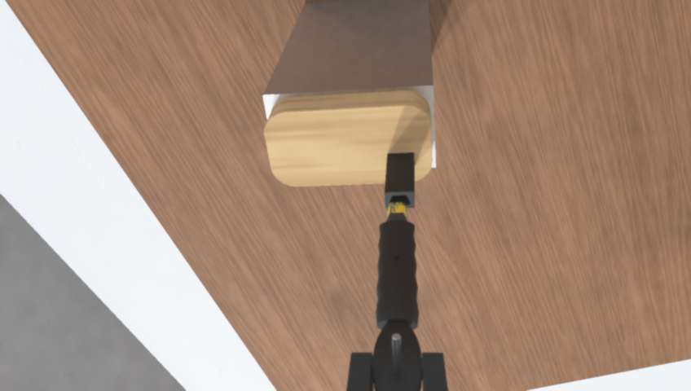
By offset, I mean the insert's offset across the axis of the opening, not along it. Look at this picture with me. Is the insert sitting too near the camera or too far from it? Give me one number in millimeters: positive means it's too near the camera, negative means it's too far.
+5.4 mm

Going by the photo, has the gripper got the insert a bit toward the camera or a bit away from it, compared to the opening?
A bit toward the camera, 5.4 mm.

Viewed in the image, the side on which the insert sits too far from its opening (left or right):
Left

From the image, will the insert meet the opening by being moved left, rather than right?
No

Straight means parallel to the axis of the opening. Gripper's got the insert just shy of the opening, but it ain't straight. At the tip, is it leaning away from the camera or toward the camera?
Away
